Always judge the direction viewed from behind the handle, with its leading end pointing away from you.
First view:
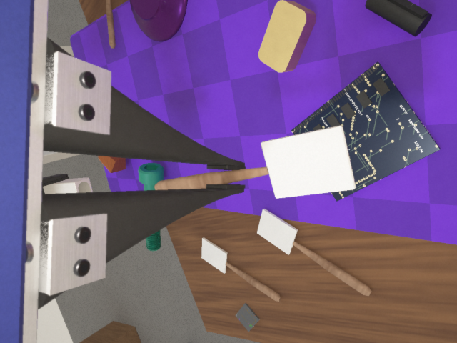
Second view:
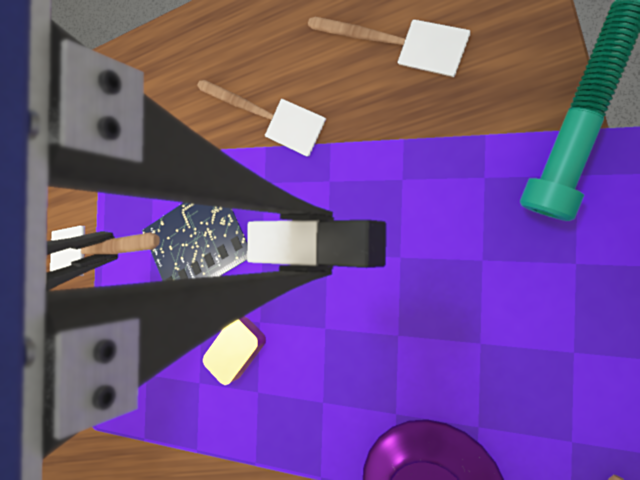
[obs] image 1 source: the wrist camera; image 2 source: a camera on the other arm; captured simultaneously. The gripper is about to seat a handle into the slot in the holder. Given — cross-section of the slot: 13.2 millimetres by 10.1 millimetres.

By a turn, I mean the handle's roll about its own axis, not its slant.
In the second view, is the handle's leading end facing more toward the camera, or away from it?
Toward

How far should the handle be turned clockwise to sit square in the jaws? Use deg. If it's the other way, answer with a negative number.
+20.5

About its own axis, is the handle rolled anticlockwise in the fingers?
Yes
